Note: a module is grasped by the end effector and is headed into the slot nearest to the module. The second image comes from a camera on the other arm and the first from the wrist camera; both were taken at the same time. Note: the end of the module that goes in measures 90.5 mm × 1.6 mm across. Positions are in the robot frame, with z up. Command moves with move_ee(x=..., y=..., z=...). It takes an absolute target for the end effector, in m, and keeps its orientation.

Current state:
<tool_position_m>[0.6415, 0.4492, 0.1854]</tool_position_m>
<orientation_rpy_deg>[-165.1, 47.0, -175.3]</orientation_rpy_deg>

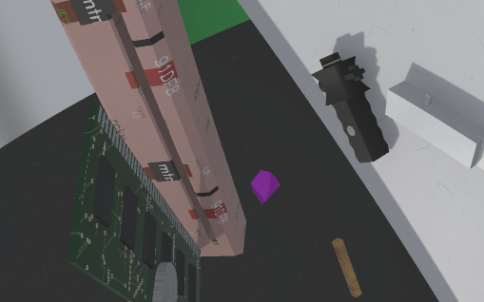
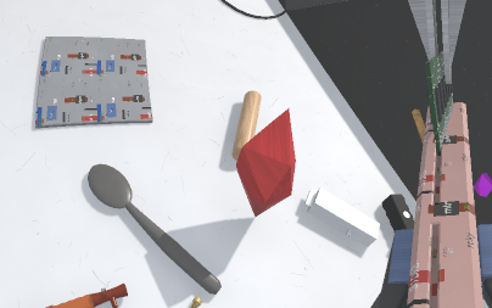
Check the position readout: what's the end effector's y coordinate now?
0.4492 m

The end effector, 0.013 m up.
move_ee(x=0.6415, y=0.4492, z=0.1984)
